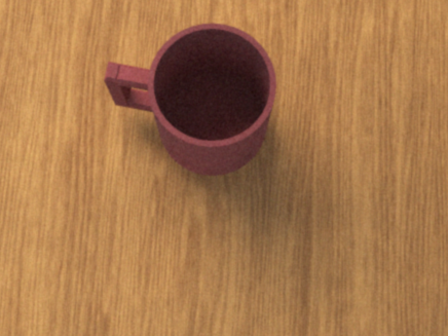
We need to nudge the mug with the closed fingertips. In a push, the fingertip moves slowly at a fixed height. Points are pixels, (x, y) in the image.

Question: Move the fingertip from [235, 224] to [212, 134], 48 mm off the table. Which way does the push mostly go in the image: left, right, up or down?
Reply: up

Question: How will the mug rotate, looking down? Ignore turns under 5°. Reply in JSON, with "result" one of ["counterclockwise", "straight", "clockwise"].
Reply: {"result": "straight"}
